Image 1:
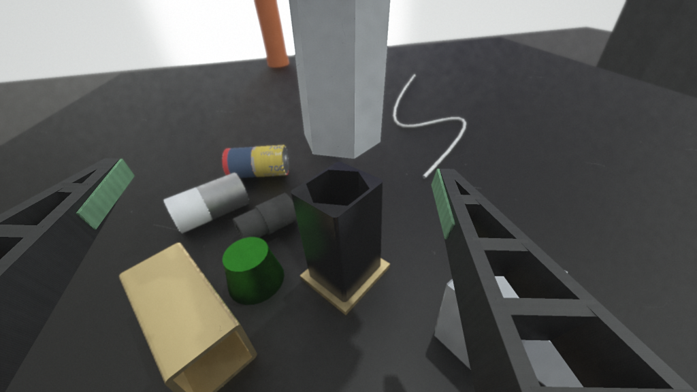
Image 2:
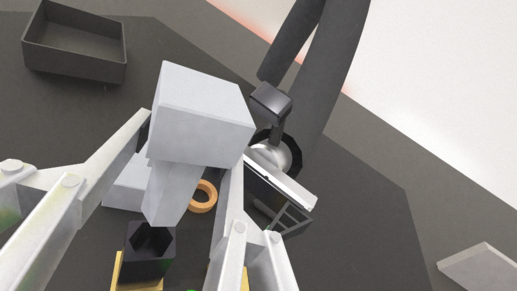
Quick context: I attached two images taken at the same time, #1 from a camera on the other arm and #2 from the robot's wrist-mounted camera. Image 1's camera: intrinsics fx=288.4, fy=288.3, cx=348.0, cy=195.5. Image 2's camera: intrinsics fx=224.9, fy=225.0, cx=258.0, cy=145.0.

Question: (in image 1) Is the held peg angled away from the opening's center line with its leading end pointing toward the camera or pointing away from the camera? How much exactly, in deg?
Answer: 3.0 degrees away

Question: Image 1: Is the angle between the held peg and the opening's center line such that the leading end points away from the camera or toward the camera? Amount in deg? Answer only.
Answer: 3.0 degrees away

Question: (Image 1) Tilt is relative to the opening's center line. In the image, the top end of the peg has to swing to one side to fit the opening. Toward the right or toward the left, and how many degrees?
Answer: Toward the left, 2.5°

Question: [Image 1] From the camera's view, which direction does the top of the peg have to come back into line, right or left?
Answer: Left

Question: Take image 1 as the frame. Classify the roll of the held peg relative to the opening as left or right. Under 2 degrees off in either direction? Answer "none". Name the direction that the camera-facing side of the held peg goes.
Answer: none

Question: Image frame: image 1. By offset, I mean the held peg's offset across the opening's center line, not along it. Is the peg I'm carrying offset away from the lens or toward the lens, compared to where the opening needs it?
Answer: It's offset toward the lens.
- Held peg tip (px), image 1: (341, 138)
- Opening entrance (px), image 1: (337, 186)
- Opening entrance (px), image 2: (152, 239)
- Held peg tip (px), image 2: (164, 209)
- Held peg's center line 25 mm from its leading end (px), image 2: (172, 186)
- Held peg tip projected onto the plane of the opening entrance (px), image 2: (156, 228)
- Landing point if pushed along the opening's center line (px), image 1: (345, 195)
